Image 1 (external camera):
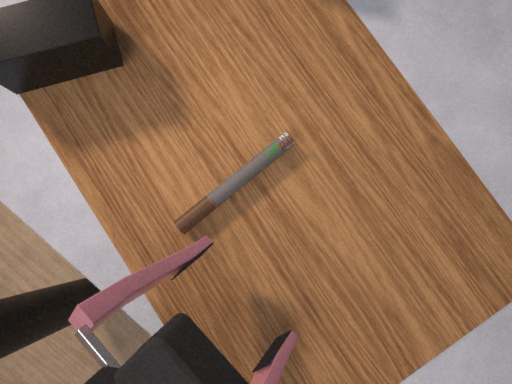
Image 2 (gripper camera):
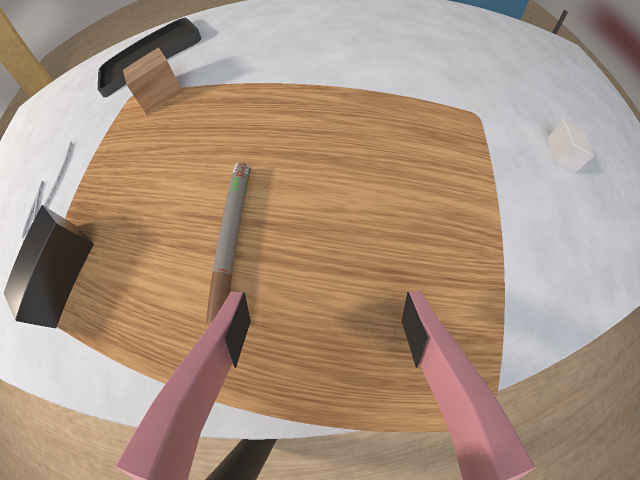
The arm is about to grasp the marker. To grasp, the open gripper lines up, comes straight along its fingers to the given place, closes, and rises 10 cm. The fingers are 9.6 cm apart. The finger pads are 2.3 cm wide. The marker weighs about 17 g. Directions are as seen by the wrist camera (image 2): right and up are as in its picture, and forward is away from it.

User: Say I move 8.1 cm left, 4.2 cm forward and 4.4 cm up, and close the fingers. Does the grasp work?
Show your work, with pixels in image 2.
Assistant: Open fingertips: (168, 236) and (280, 235)
Their height above the table: 2.3 cm
Way in: clear.
The fingers overlap it by 0.2 cm from their tips.
They meet a corner or a slope.
That's too steep for friction to hold.
Answer: No.
